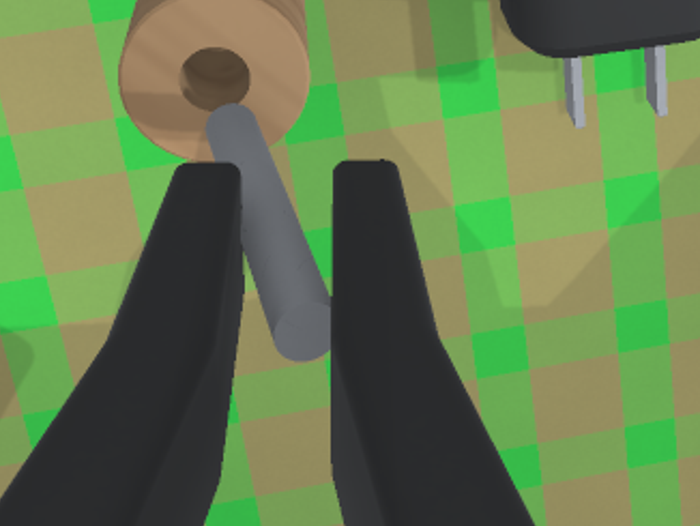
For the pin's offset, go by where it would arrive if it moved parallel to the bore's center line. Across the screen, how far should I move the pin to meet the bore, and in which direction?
2 mm to the left
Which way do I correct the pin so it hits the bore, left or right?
left
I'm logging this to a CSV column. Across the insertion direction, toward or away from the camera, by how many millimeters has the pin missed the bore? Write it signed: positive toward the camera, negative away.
-5
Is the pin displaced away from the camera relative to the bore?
Yes
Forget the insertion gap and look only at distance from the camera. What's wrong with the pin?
Too far from the camera.
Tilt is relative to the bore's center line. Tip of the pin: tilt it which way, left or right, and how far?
11° to the right
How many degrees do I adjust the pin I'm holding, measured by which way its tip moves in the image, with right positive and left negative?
11°
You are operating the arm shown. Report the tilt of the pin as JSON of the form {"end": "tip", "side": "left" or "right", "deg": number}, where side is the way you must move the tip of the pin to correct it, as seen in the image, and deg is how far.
{"end": "tip", "side": "right", "deg": 11}
